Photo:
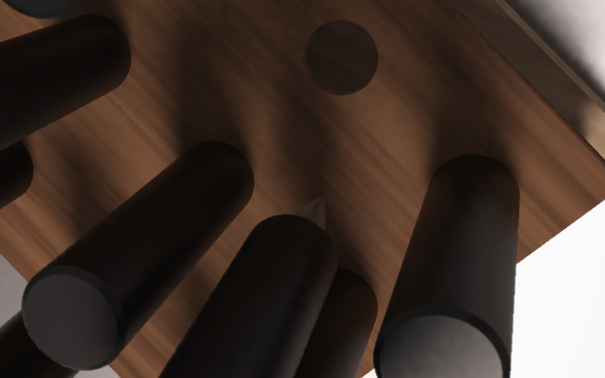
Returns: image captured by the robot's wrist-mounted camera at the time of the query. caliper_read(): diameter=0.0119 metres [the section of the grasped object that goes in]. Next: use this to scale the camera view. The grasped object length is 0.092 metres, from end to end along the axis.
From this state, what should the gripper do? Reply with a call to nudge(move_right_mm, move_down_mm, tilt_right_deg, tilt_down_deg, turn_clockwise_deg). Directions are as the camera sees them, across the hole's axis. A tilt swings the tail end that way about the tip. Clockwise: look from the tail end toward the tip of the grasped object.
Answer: nudge(2.6, -29.5, -1, -3, 0)
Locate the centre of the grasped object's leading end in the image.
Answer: (319, 202)
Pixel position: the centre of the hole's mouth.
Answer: (340, 58)
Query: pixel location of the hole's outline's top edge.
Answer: (342, 20)
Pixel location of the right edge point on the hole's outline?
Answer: (378, 60)
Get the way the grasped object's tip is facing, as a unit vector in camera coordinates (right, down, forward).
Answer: [0.32, -0.38, 0.87]
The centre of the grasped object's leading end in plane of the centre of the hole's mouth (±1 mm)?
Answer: Yes
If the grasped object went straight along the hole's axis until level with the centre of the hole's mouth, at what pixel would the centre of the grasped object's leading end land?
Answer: (319, 201)
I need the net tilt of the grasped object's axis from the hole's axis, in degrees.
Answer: 3.6
